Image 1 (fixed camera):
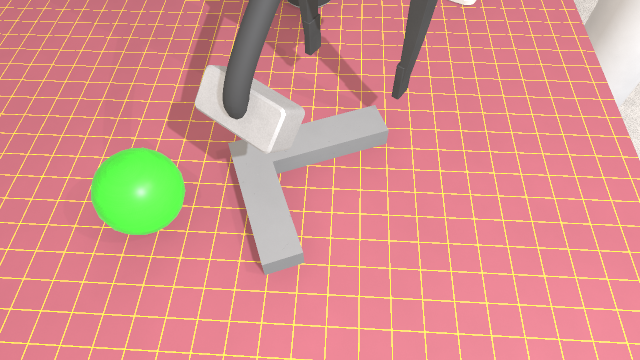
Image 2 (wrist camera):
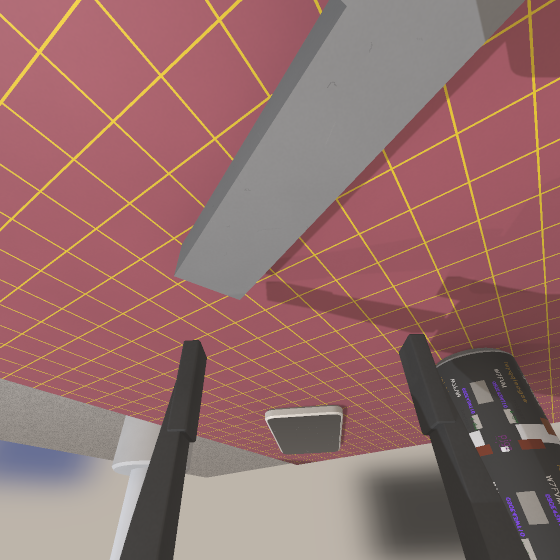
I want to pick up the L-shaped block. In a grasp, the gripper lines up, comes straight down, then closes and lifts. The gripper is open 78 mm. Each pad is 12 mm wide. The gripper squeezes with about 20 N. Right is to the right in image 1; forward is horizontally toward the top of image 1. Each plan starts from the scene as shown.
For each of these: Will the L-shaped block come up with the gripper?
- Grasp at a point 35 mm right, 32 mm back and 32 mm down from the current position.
No.
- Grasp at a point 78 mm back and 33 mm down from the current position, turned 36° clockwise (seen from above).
No.
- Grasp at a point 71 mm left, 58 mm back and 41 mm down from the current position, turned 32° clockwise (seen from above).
No.
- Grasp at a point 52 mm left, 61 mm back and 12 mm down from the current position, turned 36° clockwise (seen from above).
No.
